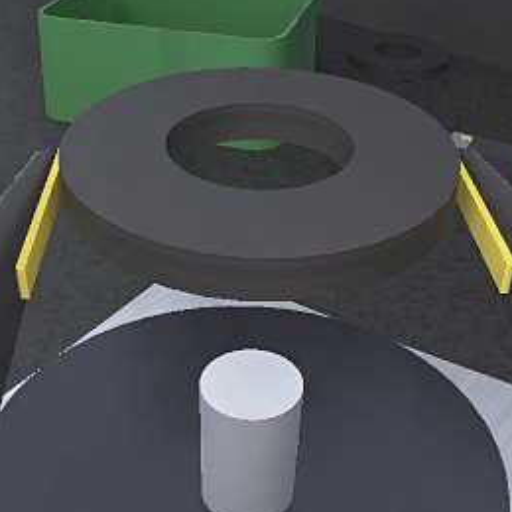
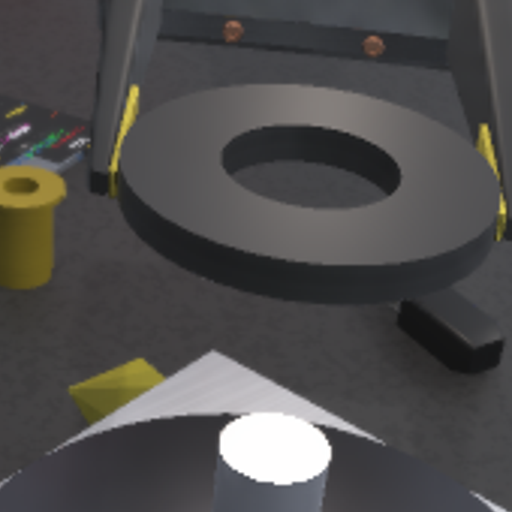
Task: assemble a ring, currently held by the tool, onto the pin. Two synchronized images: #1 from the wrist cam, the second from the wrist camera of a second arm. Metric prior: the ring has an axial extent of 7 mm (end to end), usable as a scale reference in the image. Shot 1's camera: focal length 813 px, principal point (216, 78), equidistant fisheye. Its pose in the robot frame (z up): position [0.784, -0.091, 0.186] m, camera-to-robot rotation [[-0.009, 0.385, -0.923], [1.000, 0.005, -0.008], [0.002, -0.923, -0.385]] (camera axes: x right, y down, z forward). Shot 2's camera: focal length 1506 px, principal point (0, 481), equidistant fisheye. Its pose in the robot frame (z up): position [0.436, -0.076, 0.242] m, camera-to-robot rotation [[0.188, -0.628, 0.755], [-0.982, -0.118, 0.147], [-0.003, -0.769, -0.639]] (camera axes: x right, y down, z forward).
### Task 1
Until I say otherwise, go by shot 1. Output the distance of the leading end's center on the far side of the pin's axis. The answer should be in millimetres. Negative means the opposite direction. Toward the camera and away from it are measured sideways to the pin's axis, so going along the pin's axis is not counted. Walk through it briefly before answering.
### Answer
Shot 1: leading end at (258, 181), pin at (251, 383)
Shot 2: leading end at (307, 202), pin at (274, 447)
Let g be the gap along the axis, d the offset away from shot 1's camera, and s the offset to the right in shot 1
s ≈ 0.0 mm
In shot 1 it looks 33.5 mm out along the axis: 0.72 g + 0.7 d = 33.5
In shot 2 it looks 42.4 mm out along the axis: 0.79 g - 0.61 d + 0.01 s = 42.4
Solving: g = 50.5 mm, d = -4.1 mm
Answer: -4.1
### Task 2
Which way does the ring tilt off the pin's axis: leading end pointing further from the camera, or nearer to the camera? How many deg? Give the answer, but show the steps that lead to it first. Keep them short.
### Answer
Leading end at (258, 181)
10 mm back along its center line: (260, 127)
If it were straight, that would be at (260, 127)
The difference has a component of 0.0 px further from the camera
At about 2.71 px/mm, that's 0.0 / 2.71 = 0.0 mm
Its back end leans asin(0.0 / 10) = 0° that way
Answer: 0°
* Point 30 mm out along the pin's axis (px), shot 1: (255, 266)
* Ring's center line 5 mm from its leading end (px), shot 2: (310, 177)
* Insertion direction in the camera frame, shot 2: [0.00, 0.77, 0.64]
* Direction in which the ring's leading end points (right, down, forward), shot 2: [0.01, 0.77, 0.64]
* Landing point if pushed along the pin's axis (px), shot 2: (276, 434)
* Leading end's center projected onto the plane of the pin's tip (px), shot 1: (251, 396)
